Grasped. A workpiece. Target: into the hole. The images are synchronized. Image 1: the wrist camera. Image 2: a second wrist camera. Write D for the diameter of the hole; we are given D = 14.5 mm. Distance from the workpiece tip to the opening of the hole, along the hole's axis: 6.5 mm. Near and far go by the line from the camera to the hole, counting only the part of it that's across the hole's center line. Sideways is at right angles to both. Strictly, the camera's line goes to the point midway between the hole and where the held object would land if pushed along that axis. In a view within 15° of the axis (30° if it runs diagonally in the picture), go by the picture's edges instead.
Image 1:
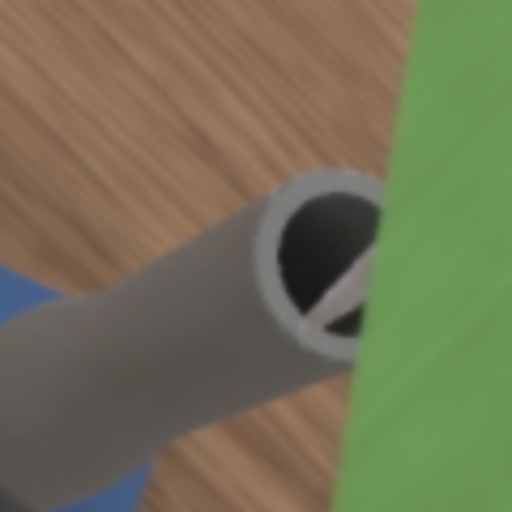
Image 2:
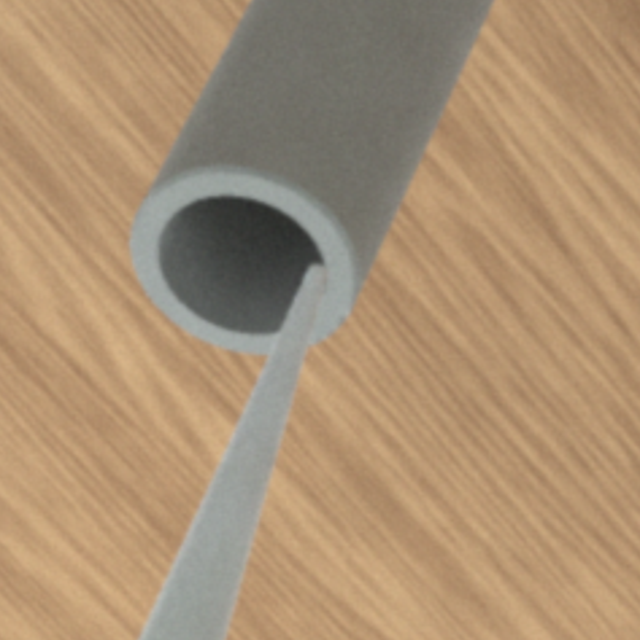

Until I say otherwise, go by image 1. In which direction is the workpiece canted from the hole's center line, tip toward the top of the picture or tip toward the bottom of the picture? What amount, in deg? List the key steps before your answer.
Tip at [308, 325]
10 mm back along its center line: [349, 292]
If it were straight, that would be at [355, 304]
The difference has a component of 13.8 px toward the top of the picture
At about 11.3 px/mm, that's 13.8 / 11.3 = 1.2 mm
Its rear end leans asin(1.2 / 10) = 7° that way, so its tip points toward the bottom of the picture
=> down, 7°
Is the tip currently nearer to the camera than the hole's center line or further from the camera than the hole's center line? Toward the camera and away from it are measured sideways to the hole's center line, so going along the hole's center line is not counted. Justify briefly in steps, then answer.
Image 1: tip at [308, 325], hole at [345, 264]
Image 2: tip at [318, 271], hole at [240, 266]
Let g be the gap along the axis, d the offset away from image 1's camera, and s the offset downward in image 1
s ≈ 3.8 mm
In image 1 it looks -5.6 mm out along the axis: 0.49 g + 0.87 d - 0.02 s = -5.6
In image 2 it looks -2.1 mm out along the axis: 0.69 g + 0.44 d - 0.57 s = -2.1
Solving: g = 6.5 mm, d = -10.0 mm
=> nearer
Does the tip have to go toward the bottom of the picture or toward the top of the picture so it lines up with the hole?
up
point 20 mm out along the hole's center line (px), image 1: [442, 216]
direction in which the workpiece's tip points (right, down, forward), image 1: [-0.34, 0.39, 0.86]
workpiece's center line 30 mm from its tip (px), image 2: [205, 578]
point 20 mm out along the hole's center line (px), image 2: [158, 432]
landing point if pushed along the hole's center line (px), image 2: [343, 218]
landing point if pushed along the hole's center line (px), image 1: [279, 338]
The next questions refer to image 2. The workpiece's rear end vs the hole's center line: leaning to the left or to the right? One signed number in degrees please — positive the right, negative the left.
4
